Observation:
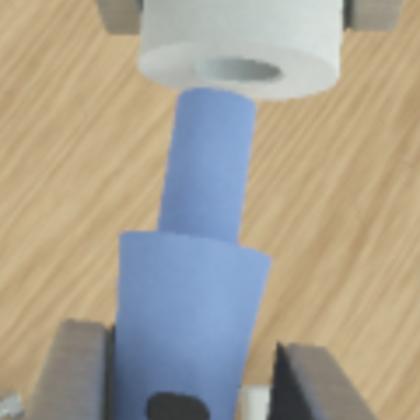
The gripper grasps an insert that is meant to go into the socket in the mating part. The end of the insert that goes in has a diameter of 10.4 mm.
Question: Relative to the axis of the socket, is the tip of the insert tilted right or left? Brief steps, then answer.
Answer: Tip at (217, 99)
30 mm back along its center line: (182, 329)
If it were straight, that would be at (199, 331)
The difference has a component of 17.0 px left
At about 8.11 px/mm, that's 17.0 / 8.11 = 2.1 mm
Its tail end leans asin(2.1 / 30) = 4° that way, so its tip points right
Final answer: right
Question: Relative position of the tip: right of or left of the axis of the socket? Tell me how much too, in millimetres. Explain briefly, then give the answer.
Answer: Tip at (217, 99), socket at (236, 72)
Gap along the axis ≈ 4.1 mm
Pushed straight in, it lands at (219, 70)
Its miss has a component of 17.1 px left
Scale that way ≈ 7.66 px/mm
Offset = 17.1 / 7.66 = 2.2 mm
Final answer: left, 2.2 mm
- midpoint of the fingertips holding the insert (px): (190, 378)
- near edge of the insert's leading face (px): (217, 89)
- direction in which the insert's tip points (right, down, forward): [0.18, -0.96, 0.23]
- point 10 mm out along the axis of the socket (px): (231, 146)
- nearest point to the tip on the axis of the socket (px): (234, 102)
